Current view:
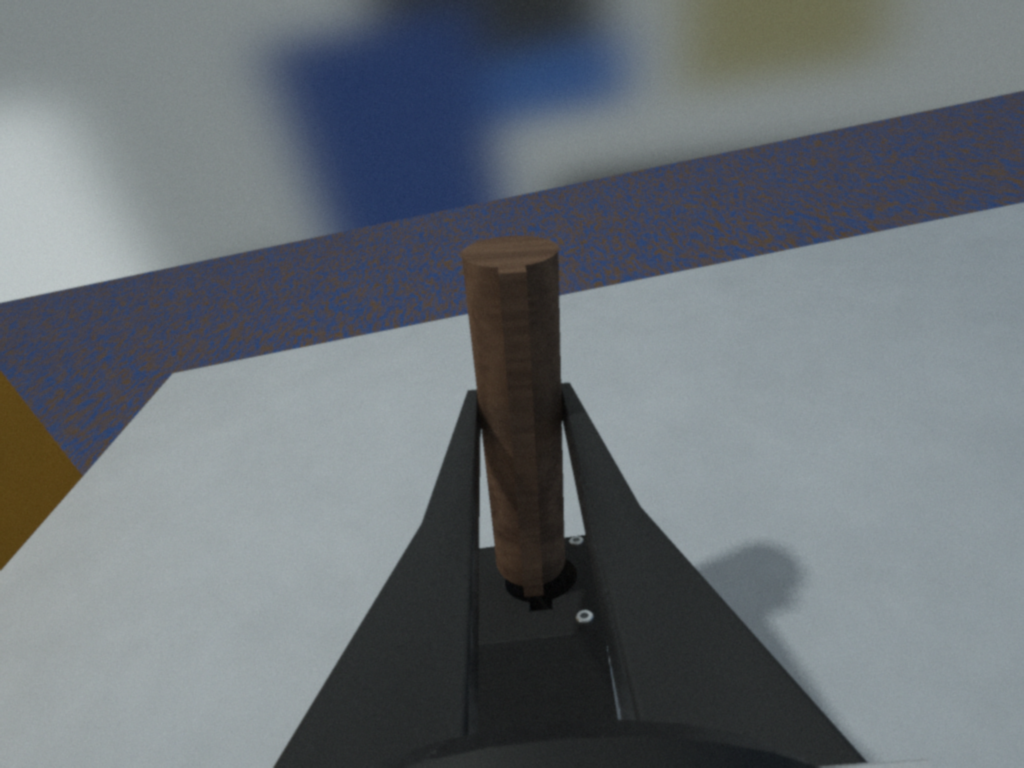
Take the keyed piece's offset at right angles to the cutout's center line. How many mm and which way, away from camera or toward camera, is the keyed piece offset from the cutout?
3 mm away from the camera.

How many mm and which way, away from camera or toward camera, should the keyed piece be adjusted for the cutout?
3 mm toward the camera.

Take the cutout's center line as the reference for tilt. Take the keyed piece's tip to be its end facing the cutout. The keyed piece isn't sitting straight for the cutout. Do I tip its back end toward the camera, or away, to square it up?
Away

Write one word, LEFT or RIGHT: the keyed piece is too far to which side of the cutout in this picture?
LEFT

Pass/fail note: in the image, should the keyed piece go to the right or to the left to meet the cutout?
To the right

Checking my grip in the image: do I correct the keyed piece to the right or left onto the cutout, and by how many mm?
Right, 2 mm

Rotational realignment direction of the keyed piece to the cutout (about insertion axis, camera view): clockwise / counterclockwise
clockwise

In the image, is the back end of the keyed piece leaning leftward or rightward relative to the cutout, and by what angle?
Rightward, 5°
